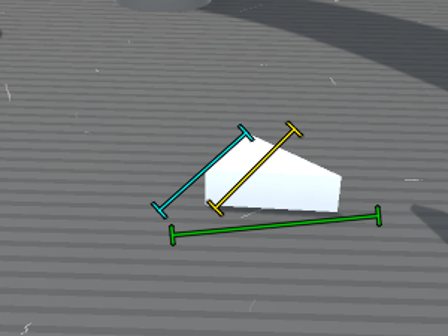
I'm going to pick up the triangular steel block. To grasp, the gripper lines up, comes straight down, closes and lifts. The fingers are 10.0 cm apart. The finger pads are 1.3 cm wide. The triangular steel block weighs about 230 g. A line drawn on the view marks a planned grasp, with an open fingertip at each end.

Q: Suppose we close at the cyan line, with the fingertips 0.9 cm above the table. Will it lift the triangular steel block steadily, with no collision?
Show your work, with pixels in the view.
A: Open fingertips: (159, 210) and (246, 132)
Way in: clear.
Between the pads: nothing. They close 0.3 cm to the side of it.
Answer: No
